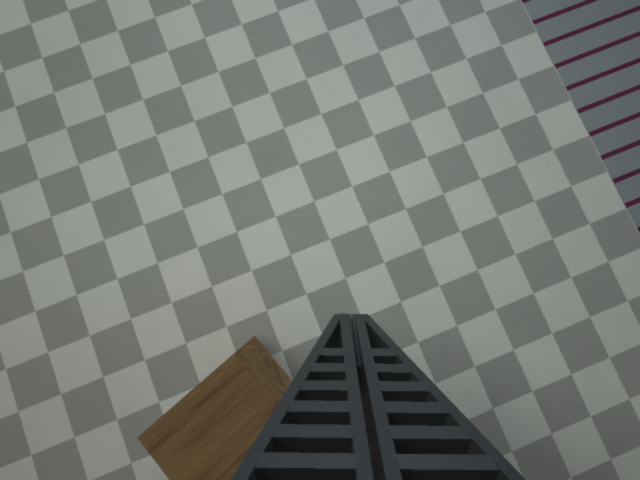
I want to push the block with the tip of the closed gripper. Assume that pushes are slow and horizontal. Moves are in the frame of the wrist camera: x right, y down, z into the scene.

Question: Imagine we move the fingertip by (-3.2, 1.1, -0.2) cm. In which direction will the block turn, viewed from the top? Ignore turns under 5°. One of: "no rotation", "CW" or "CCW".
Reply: CCW

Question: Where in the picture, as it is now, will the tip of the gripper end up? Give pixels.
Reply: (238, 367)

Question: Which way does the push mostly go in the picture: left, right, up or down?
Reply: left
